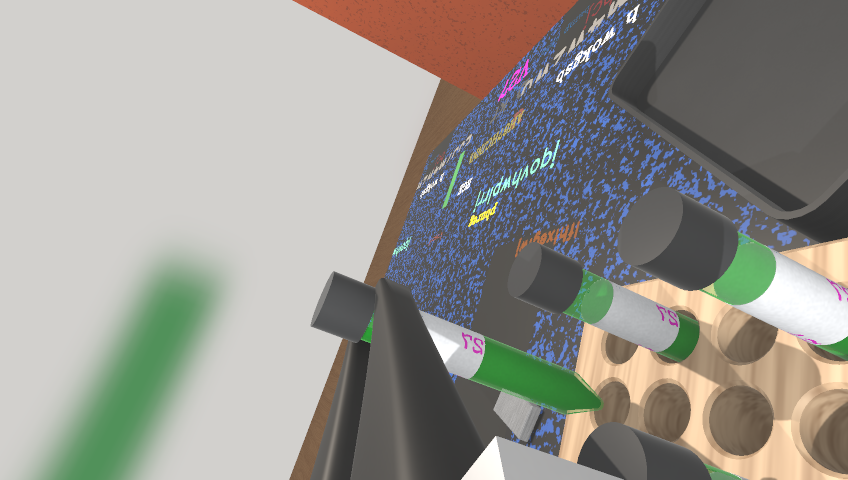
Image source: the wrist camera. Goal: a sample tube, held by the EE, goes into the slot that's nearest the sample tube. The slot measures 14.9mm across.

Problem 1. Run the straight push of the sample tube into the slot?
Yes. It's lined up and straight, so guide it straight in.
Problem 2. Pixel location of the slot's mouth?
(608, 405)
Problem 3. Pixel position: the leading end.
(600, 404)
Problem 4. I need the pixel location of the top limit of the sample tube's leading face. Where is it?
(601, 399)
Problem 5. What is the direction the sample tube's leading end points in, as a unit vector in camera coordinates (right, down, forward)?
[0.89, 0.39, 0.23]
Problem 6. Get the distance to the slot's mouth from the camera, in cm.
16.0 cm
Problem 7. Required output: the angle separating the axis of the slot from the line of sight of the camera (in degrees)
51 degrees
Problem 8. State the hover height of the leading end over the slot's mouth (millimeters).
3 mm
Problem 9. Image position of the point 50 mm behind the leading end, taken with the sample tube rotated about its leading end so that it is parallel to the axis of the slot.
(446, 345)
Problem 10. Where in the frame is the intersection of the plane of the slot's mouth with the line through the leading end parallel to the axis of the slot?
(609, 408)
